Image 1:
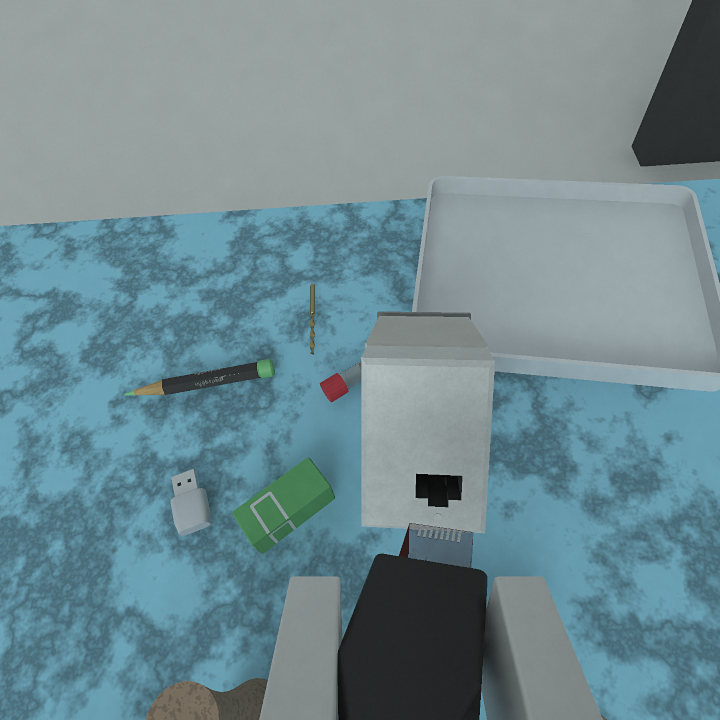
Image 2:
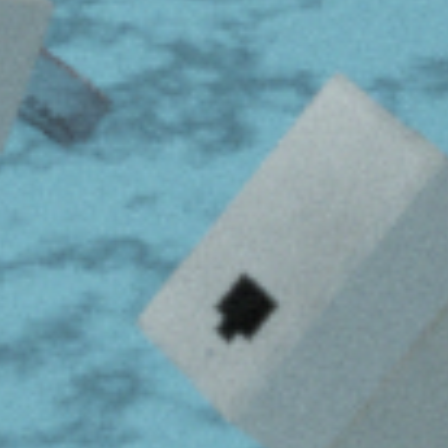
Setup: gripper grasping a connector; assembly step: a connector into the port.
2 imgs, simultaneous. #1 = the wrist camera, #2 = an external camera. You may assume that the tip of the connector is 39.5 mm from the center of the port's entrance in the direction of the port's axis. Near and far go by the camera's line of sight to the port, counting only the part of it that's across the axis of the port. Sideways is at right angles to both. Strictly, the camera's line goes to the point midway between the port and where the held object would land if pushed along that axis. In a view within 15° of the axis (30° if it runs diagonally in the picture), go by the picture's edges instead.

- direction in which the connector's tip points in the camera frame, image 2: [0.70, 0.46, 0.54]
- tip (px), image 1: (440, 542)
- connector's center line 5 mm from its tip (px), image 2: (59, 92)
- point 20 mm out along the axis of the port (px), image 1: (442, 528)
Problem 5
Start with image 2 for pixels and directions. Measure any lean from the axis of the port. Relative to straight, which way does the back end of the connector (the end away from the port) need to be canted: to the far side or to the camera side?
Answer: Camera side
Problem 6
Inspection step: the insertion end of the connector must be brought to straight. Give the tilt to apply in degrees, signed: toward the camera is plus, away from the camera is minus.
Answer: -10°
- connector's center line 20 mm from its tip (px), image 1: (424, 621)
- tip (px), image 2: (87, 112)
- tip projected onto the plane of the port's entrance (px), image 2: (279, 254)
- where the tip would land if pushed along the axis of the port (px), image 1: (433, 456)
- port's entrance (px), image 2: (246, 306)
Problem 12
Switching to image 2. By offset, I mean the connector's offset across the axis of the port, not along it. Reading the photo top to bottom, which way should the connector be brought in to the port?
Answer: Toward the bottom
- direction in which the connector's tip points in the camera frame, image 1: [0.27, -0.26, 0.93]
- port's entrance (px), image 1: (438, 487)
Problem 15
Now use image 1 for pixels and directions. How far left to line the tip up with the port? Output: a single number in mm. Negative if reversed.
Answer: -0.6
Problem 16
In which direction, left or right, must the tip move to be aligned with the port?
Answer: right
